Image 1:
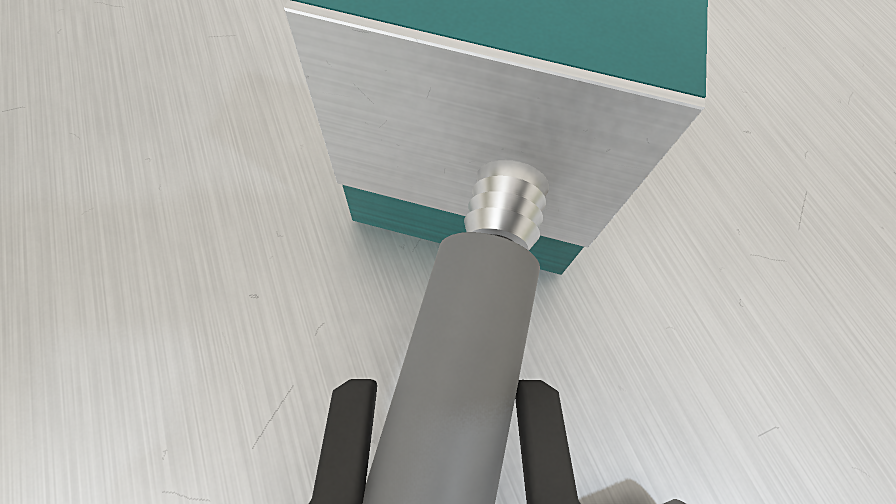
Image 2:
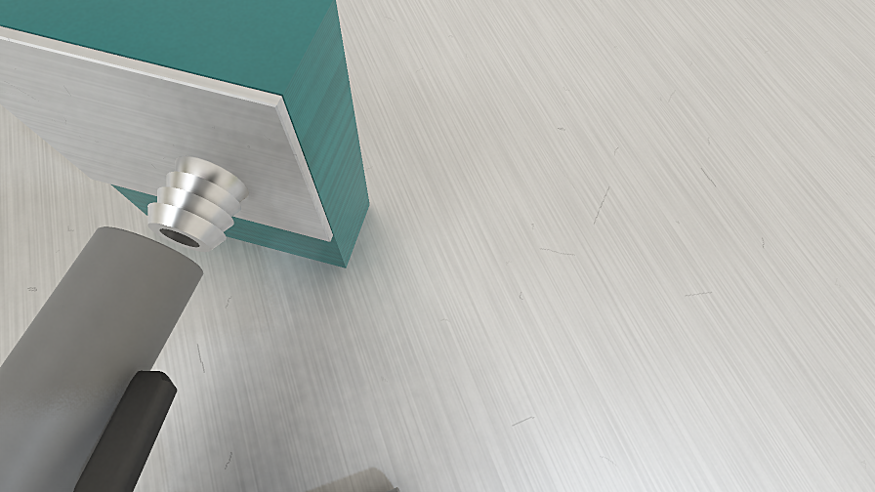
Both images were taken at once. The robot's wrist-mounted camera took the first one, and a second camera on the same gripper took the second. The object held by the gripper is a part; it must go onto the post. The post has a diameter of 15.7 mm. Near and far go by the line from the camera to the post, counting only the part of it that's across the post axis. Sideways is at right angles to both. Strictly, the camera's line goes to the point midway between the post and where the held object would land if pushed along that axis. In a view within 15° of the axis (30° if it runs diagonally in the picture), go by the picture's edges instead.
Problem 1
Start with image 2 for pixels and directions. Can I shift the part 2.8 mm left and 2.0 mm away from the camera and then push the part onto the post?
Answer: Not yet. That move goes the wrong way. Move the part 2.8 mm right and 2.0 mm away from the camera. Then guide it straight on.
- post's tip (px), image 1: (497, 244)
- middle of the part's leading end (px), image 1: (488, 258)
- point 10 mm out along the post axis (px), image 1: (487, 289)
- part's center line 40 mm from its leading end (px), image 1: (431, 488)
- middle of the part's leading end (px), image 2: (153, 252)
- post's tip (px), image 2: (179, 238)
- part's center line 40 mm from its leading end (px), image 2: (14, 477)
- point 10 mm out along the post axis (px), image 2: (155, 282)
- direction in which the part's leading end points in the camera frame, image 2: [0.26, -0.86, 0.43]
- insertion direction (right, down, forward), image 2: [0.25, -0.88, 0.41]
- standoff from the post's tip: 5.1 mm
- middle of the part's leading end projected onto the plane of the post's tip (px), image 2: (166, 229)
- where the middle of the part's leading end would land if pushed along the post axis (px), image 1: (494, 235)
